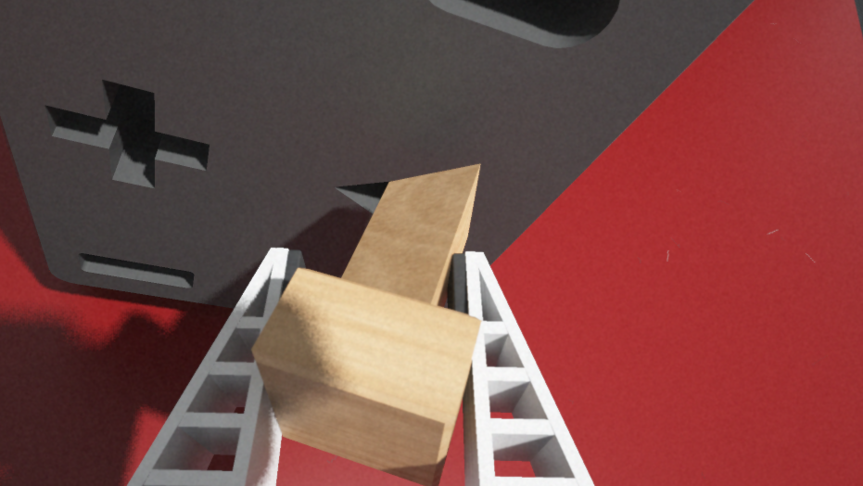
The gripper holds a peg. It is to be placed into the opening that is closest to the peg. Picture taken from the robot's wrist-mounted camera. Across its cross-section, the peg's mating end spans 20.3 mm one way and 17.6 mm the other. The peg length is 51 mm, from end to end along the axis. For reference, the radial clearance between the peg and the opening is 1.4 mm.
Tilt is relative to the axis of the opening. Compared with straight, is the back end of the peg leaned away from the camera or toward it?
Toward the camera
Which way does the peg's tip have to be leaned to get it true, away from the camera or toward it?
Toward
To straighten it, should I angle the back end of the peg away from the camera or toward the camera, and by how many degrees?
Away from the camera, 8.4 degrees
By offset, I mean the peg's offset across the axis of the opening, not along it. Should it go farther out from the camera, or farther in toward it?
Farther out from the camera, 15 mm.
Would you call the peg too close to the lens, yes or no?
Yes
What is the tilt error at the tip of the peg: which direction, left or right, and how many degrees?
Right, 17.7°
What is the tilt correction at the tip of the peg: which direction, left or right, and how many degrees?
Left, 17.7°
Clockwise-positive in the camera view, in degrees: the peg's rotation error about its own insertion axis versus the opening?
-20.3°
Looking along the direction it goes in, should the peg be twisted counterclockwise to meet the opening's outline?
No.
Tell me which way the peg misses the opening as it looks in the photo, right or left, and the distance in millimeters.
Right, 11 millimeters
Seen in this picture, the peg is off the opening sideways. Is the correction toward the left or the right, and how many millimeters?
Toward the left, 11 mm
